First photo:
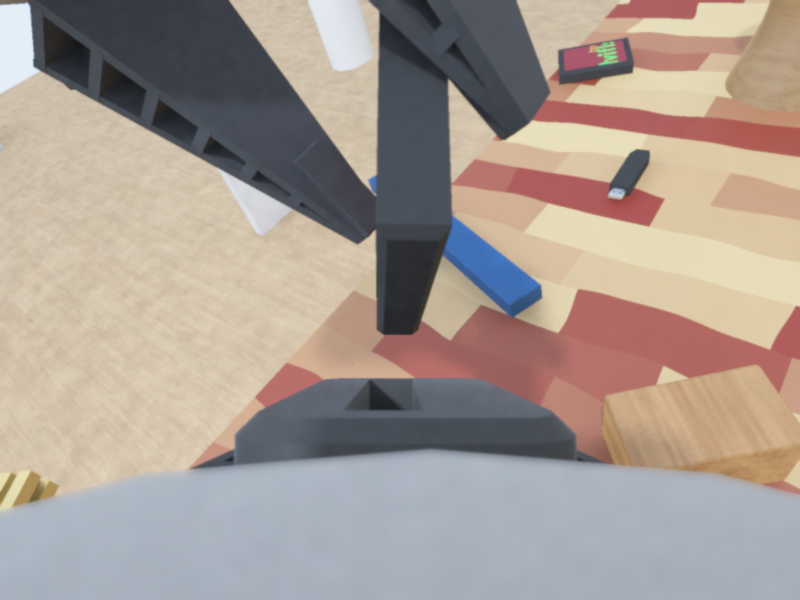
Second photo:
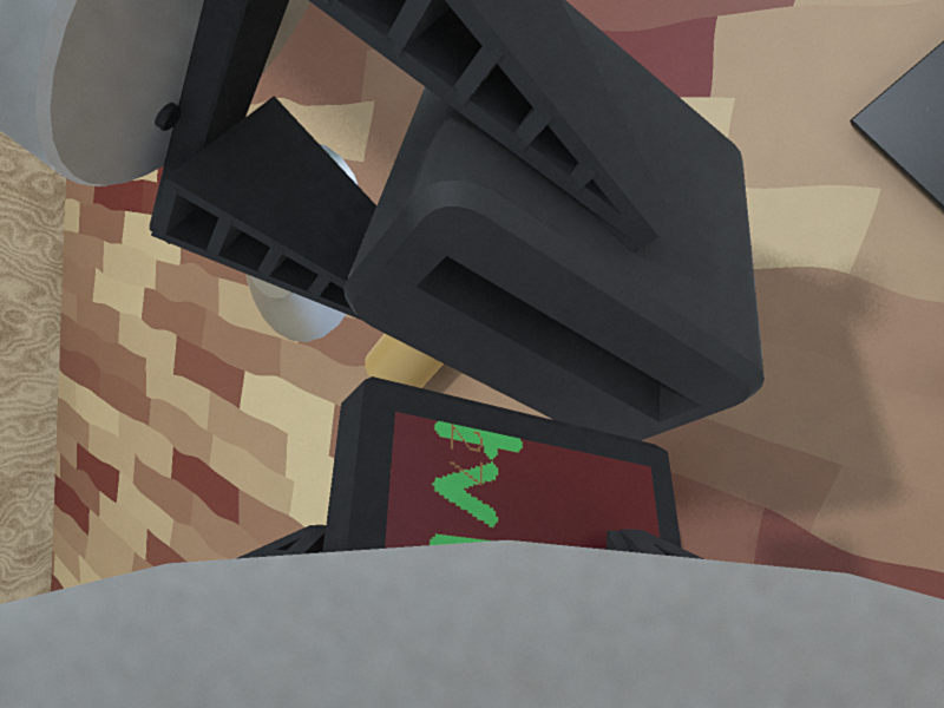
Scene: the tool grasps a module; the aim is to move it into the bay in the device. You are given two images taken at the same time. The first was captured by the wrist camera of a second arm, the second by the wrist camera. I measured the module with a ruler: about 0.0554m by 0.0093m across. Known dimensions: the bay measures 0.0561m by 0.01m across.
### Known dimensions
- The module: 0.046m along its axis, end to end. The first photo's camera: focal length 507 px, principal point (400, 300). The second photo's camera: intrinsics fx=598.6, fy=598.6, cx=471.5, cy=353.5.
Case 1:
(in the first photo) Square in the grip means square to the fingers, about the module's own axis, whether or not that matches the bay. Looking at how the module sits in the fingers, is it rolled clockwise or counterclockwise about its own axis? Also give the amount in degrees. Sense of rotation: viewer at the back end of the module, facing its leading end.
clockwise, 30°
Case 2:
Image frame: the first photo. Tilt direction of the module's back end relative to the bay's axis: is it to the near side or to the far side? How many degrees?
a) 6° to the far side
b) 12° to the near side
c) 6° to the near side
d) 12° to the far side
d
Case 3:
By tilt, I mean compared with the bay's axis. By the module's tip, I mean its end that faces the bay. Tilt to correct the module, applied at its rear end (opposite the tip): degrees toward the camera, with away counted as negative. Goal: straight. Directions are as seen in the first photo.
12°
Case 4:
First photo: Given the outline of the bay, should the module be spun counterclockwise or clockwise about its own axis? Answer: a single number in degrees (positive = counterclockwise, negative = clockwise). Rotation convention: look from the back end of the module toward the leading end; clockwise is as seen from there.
-2
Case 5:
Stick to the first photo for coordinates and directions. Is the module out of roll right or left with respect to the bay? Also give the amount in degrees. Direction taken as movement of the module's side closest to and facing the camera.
right, 2°
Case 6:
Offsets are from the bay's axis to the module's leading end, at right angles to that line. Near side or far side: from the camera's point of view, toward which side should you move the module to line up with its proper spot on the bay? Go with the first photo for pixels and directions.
Far side
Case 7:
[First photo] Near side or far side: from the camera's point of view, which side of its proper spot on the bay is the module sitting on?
Near side
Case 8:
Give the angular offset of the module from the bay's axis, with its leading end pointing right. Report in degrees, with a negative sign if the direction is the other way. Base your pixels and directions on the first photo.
0
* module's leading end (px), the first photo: (403, 301)
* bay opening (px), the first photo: (387, 390)
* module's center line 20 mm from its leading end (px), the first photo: (403, 196)
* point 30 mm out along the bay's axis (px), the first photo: (388, 226)
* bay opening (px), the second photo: (567, 350)
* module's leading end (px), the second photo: (519, 420)
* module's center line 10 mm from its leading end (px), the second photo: (520, 482)
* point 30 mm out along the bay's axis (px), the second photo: (547, 516)
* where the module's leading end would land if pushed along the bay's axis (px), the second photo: (531, 341)
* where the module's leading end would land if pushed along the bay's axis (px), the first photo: (403, 393)
